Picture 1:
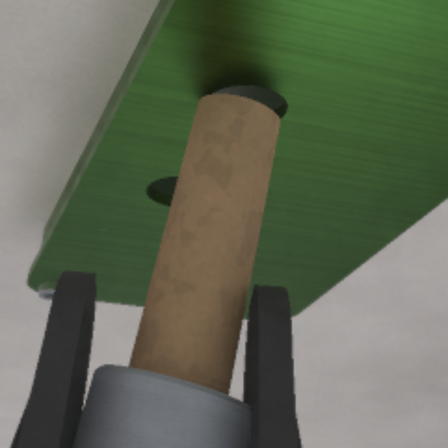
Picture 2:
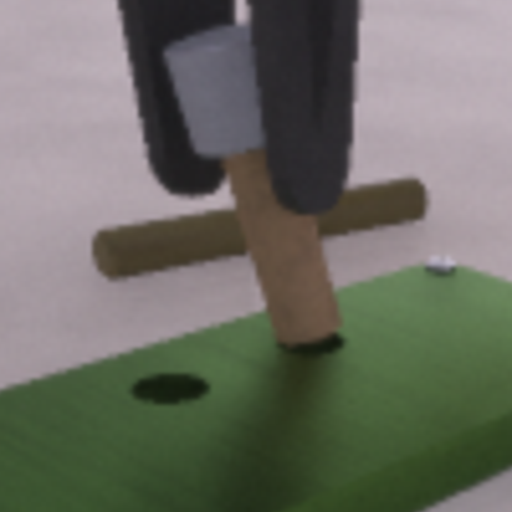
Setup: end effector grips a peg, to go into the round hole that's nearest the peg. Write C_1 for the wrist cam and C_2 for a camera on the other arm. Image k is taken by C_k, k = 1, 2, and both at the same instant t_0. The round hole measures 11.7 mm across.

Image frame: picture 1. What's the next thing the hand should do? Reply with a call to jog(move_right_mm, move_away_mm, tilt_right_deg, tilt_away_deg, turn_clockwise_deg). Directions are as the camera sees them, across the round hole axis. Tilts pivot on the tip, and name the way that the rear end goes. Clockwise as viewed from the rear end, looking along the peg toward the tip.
jog(0.9, 1.1, 13, -5, 0)
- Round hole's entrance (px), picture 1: (245, 107)
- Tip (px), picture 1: (238, 113)
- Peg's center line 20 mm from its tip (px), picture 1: (202, 274)
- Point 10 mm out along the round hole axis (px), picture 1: (245, 180)
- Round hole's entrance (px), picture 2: (311, 341)
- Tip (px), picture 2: (309, 330)
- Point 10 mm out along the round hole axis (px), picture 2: (309, 283)
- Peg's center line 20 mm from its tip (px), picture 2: (275, 211)
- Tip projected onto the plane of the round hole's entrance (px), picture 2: (309, 338)
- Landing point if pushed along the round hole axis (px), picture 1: (238, 103)
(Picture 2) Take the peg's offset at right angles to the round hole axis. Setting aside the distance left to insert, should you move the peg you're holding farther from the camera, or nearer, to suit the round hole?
Nearer
